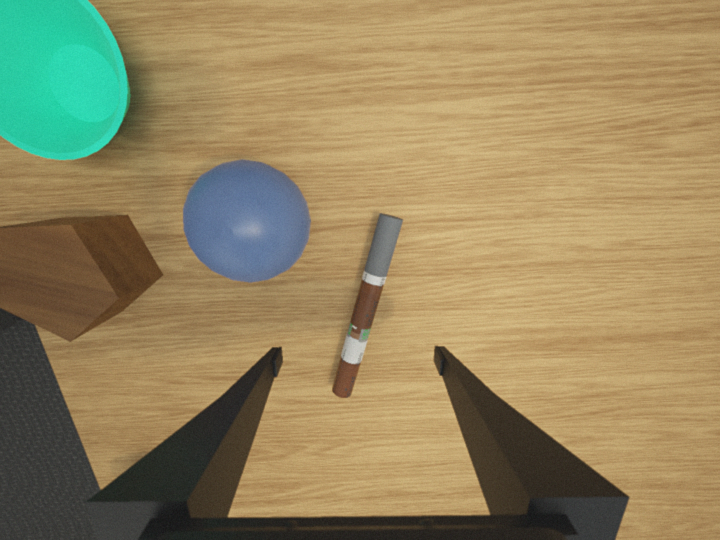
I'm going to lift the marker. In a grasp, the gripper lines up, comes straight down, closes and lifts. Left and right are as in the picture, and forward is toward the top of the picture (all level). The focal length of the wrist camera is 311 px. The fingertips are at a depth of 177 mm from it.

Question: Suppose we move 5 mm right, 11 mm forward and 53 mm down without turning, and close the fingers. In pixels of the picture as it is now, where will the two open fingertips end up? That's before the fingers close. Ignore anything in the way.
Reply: [305, 299] and [424, 299]

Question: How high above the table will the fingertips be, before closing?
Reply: 5 mm

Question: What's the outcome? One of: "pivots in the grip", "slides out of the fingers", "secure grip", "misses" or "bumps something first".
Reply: secure grip

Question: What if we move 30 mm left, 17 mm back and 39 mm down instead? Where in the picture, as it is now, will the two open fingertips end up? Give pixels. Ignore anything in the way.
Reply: [254, 343] and [376, 343]

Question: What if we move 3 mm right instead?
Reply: [288, 353] and [439, 352]

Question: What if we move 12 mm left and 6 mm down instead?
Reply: [264, 347] and [410, 346]
